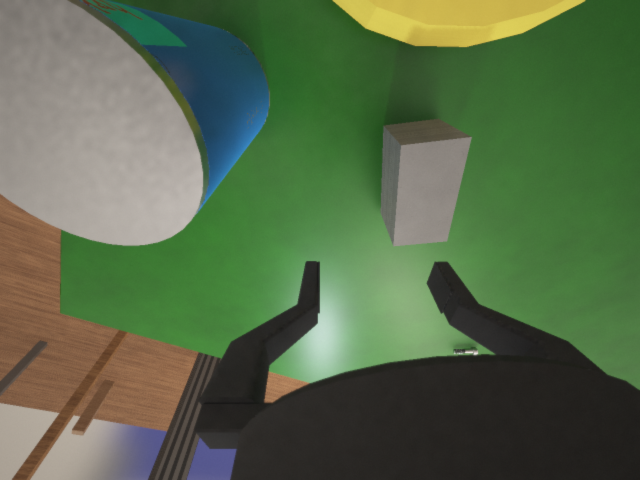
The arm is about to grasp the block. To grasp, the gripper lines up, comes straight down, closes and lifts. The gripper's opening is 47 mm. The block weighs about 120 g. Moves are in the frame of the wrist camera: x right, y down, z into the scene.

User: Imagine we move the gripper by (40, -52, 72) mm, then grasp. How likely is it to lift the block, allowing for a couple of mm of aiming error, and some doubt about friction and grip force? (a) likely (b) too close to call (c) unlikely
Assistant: b
